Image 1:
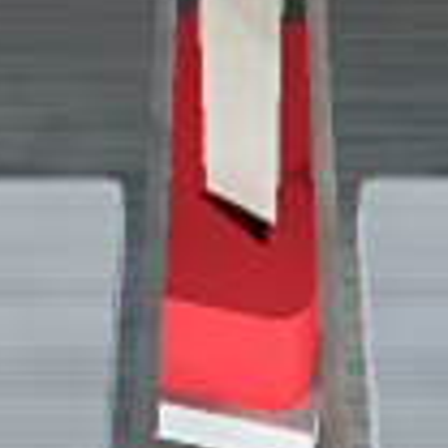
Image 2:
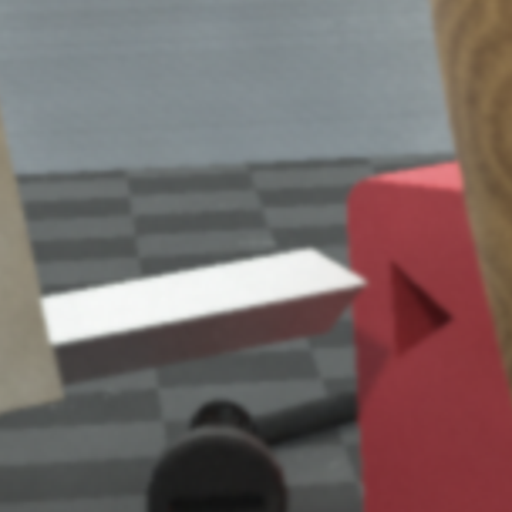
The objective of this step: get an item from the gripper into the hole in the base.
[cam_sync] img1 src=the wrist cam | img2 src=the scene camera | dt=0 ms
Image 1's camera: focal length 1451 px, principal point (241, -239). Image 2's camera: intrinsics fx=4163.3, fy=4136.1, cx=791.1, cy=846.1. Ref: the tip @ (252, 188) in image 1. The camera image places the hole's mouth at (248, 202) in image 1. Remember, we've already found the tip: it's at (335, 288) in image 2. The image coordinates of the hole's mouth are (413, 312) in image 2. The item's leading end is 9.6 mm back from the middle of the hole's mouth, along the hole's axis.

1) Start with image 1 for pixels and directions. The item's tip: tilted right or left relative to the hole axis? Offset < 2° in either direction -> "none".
none
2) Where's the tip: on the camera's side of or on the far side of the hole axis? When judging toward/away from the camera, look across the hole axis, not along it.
camera's side
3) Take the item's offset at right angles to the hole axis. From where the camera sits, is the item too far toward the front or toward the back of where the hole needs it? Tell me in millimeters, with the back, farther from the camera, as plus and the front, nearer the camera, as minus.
-4.1 mm
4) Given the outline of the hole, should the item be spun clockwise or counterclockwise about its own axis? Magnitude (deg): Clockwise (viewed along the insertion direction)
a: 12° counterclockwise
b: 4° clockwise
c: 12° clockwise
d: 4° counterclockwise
c
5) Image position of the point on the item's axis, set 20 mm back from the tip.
(252, 82)
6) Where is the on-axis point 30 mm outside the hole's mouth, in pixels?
(249, 46)
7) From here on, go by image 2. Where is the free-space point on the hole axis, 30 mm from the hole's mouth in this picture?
(194, 358)
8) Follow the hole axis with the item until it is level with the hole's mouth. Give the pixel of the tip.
(403, 274)
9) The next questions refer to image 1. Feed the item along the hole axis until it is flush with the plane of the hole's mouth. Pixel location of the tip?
(251, 233)
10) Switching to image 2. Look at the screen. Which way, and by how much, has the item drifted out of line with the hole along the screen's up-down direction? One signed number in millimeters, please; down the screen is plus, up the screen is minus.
-4.1 mm
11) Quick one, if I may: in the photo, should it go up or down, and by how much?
Down, 4.1 mm
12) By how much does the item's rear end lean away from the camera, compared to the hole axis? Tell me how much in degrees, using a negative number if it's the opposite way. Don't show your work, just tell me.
0
